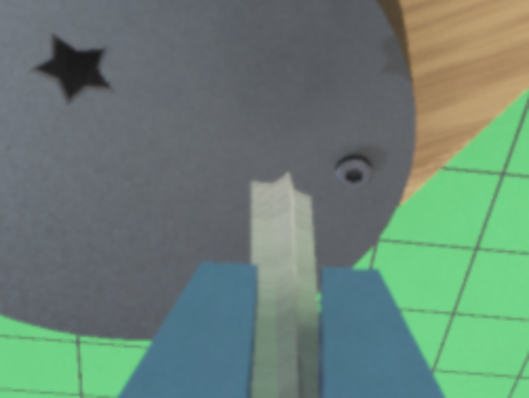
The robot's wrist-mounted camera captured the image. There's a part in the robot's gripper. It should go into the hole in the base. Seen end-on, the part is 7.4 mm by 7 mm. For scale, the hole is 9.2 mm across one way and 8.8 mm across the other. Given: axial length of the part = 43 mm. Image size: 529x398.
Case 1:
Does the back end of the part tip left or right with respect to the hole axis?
Right
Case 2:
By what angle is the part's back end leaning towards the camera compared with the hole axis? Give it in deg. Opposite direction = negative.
4
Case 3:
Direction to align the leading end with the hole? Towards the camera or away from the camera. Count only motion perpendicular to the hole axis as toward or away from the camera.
Towards
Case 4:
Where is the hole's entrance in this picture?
(74, 70)
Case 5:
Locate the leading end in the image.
(278, 197)
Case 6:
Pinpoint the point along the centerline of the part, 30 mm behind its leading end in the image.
(283, 388)
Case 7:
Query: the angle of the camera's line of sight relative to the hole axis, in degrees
38°
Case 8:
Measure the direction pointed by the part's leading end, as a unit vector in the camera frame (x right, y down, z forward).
[-0.04, -0.67, 0.74]
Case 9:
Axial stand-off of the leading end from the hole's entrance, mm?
10 mm
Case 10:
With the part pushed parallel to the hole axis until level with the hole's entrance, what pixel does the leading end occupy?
(280, 144)
